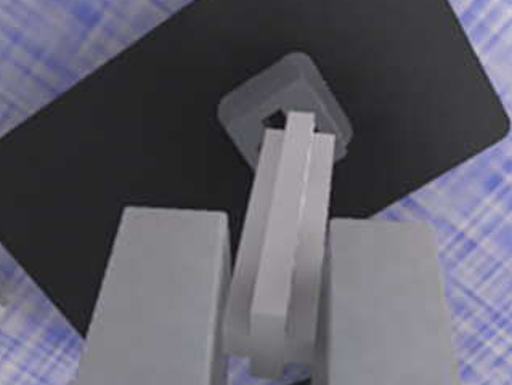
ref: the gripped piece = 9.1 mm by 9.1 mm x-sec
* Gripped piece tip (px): (299, 142)
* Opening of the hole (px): (287, 140)
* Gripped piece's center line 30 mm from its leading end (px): (275, 294)
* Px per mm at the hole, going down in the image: 6.4
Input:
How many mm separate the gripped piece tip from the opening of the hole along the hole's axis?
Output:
Hard to tell when looking along the axis: probably 7 to 20 mm. A side view would help.
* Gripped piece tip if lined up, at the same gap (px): (289, 166)
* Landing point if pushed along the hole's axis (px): (296, 118)
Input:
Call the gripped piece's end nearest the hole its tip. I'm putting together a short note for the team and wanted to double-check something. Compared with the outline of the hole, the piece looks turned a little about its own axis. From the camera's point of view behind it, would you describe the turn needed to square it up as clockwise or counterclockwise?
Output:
Counterclockwise
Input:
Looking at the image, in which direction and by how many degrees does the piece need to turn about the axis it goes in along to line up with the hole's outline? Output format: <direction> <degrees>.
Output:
counterclockwise 36
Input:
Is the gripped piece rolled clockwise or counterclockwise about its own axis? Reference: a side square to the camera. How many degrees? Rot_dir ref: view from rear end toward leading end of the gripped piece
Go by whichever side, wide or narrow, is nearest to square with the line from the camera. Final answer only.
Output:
Counterclockwise, 5°
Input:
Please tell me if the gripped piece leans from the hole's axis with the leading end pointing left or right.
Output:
Right
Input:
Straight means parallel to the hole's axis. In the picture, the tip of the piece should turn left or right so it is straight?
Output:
left
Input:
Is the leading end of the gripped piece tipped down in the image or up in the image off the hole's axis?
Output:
Up
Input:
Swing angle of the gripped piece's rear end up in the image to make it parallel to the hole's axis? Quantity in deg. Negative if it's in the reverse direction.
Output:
17
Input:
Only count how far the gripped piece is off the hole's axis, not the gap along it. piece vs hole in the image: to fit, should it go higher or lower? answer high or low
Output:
low
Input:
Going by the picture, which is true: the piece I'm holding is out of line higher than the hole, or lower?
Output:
higher
